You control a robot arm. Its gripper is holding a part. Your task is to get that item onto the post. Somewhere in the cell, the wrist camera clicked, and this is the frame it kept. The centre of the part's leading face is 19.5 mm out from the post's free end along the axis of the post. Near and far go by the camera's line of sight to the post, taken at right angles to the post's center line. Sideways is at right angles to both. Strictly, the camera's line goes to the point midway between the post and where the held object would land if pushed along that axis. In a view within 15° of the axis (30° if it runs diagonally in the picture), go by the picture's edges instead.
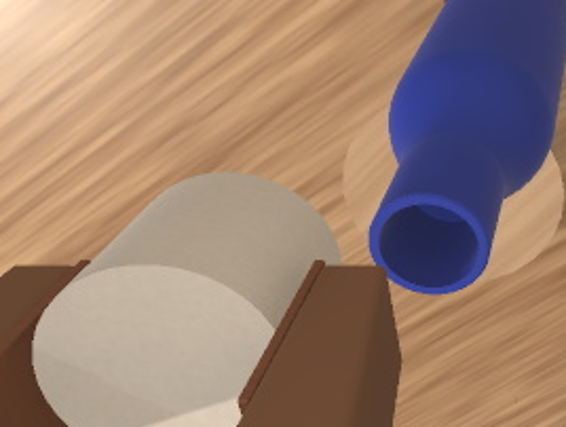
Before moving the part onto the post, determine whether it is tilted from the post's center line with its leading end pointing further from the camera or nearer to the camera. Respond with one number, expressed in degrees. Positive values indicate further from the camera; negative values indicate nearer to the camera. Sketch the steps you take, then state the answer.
Leading end at (240, 261)
20 mm back along its center line: (167, 366)
If it were straight, that would be at (158, 381)
The difference has a component of 16.1 px nearer to the camera
At about 7.73 px/mm, that's 16.1 / 7.73 = 2.1 mm
Its rear end leans asin(2.1 / 20) = 6° that way, so its leading end points further from the camera
Answer: 6

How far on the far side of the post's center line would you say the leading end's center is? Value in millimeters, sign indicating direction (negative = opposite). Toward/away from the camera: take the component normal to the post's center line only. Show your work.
Leading end at (240, 261), post at (428, 246)
Gap along the axis ≈ 19.5 mm
Pushed straight on, it lands at (297, 179)
Its miss has a component of 8.7 px nearer to the camera
Scale that way ≈ 6.02 px/mm
Offset = 8.7 / 6.02 = 1.4 mm
Answer: -1.4

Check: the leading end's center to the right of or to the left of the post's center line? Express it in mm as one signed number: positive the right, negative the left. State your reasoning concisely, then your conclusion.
Leading end at (240, 261), post at (428, 246)
Gap along the axis ≈ 19.5 mm
Pushed straight on, it lands at (297, 179)
Its miss has a component of 148.5 px to the left
Scale that way ≈ 7.43 px/mm
Offset = 148.5 / 7.43 = 20.0 mm
Answer: -20.0

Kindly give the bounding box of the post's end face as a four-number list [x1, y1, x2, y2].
[367, 194, 489, 295]

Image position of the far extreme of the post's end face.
(405, 290)

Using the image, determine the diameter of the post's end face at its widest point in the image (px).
123

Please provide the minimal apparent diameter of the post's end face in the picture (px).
99

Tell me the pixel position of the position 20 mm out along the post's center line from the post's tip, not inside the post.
(396, 338)
